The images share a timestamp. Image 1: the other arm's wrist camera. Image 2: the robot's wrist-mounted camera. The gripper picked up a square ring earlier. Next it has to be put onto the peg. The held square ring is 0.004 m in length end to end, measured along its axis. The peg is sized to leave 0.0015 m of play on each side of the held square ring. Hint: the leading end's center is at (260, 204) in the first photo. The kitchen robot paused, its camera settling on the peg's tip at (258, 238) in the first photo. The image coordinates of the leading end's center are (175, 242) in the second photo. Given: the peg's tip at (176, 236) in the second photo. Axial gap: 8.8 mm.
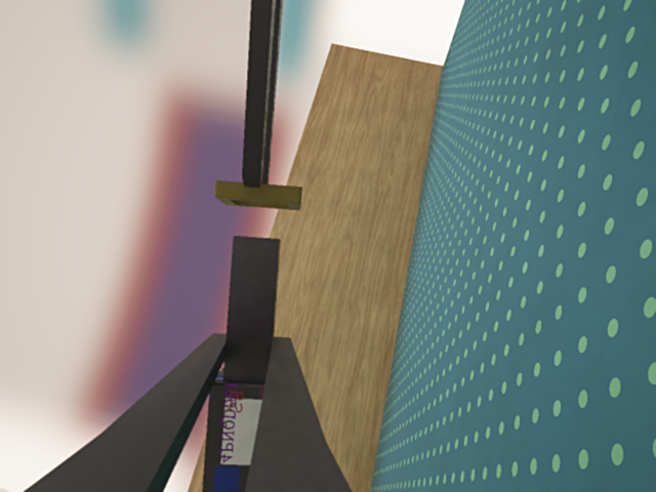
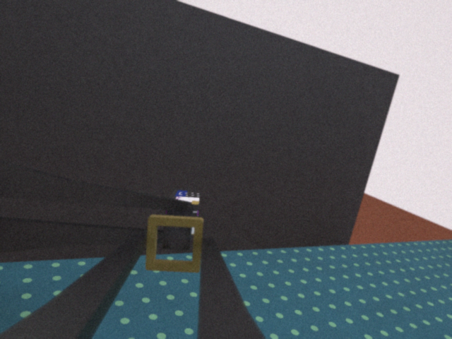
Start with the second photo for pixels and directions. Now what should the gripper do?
It's lined up and straight, so push it straight on.
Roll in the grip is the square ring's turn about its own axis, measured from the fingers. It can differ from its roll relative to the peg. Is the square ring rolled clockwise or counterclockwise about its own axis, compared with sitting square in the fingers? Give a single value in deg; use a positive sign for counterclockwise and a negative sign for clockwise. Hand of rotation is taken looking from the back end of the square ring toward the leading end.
0
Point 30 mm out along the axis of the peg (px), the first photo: (266, 124)
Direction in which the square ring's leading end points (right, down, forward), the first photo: [-0.07, 1.00, -0.02]
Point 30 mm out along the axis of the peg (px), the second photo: (169, 259)
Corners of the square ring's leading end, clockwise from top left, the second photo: (150, 214), (203, 217), (199, 269), (146, 266)
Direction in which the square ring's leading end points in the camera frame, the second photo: [-0.06, -0.07, 1.00]
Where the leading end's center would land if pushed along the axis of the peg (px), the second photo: (176, 236)
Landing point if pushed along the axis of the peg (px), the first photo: (258, 238)
